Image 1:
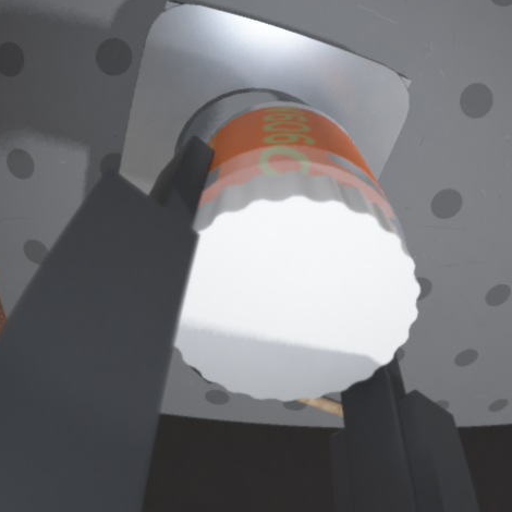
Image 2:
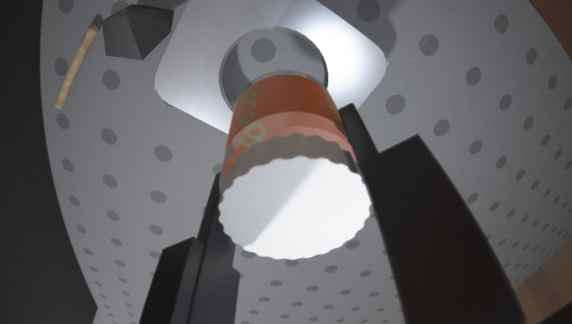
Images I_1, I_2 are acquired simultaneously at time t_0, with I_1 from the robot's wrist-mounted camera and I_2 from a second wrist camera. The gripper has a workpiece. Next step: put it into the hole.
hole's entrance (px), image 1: (256, 170)
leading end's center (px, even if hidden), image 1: (279, 180)
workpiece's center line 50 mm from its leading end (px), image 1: (287, 261)
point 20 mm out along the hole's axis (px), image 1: (254, 192)
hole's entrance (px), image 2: (273, 81)
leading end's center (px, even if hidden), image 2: (284, 116)
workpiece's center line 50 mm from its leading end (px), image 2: (291, 178)
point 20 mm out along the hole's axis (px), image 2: (273, 92)
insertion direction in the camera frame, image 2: [-0.03, -0.58, 0.81]
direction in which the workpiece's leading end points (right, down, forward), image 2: [-0.06, -0.61, 0.79]
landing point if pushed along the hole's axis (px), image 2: (283, 97)
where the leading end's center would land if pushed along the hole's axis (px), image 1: (279, 151)
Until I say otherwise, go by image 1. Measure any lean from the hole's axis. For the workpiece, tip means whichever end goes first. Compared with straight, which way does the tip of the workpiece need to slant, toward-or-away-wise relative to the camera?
Toward the camera
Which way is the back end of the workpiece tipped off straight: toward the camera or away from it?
The back end is tipped toward the camera.
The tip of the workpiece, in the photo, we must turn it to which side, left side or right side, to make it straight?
right
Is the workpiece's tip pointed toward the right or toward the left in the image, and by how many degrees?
Toward the left, 1.6°
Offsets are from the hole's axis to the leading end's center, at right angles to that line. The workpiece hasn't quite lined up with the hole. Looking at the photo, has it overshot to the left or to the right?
It has overshot to the right.
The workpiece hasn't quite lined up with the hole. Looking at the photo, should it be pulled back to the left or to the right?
It should be pulled back to the left.
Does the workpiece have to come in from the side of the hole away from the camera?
No
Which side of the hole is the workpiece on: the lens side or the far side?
the lens side
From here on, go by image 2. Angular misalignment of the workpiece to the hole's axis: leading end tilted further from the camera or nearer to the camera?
nearer
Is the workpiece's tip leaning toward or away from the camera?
It's leaning toward the camera.
